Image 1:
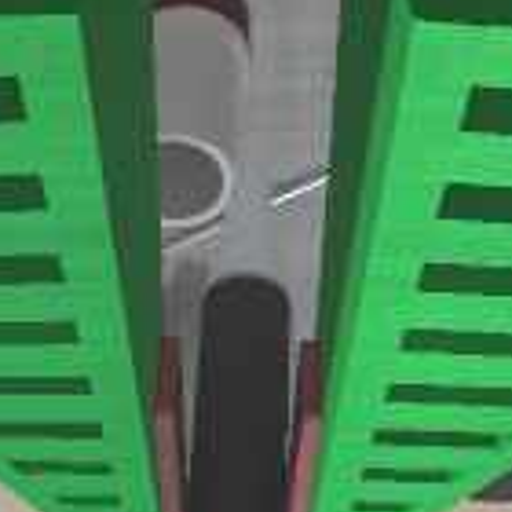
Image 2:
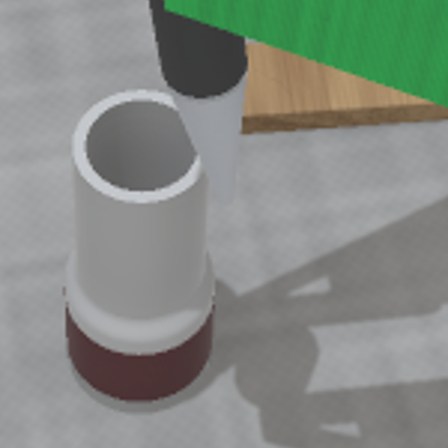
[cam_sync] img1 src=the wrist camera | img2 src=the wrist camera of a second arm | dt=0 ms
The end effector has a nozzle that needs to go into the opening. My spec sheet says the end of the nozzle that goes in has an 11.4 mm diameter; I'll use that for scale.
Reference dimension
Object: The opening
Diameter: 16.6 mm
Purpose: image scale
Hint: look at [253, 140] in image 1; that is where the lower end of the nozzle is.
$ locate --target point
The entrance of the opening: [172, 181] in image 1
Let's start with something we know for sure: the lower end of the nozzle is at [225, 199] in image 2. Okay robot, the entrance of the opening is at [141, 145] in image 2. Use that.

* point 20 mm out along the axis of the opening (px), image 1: [163, 266]
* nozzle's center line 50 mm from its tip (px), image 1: [240, 429]
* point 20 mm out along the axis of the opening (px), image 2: [142, 59]
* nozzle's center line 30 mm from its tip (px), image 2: [205, 68]
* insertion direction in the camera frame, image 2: [-0.03, 0.70, 0.71]
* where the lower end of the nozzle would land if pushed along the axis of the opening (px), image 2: [225, 210]
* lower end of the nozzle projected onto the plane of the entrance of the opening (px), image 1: [253, 129]
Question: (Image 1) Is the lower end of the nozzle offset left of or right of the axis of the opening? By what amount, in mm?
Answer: right, 12.0 mm
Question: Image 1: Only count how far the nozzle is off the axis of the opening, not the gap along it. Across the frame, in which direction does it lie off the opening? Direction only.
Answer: right
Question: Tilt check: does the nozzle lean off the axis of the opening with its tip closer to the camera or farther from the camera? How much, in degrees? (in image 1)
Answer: closer, 7°
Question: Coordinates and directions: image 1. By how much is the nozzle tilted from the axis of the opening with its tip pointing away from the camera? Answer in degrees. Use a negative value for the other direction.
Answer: -7
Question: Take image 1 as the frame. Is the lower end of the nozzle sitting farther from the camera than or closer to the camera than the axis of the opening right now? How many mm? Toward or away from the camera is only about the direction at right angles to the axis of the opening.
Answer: closer, 11.4 mm
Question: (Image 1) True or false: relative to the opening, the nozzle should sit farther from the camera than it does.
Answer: True
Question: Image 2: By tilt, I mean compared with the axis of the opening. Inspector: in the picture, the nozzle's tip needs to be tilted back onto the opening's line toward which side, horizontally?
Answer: Left
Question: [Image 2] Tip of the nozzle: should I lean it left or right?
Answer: Left.
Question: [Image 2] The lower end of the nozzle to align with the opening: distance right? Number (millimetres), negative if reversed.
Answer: -12.5
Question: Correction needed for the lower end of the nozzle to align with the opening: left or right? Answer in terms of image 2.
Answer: left
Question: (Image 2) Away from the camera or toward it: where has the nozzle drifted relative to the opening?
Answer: Toward it
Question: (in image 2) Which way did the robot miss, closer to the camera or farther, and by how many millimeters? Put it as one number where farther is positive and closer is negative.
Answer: -11.0 mm
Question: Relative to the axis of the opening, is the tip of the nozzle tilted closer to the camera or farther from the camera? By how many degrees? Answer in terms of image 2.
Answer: 0°
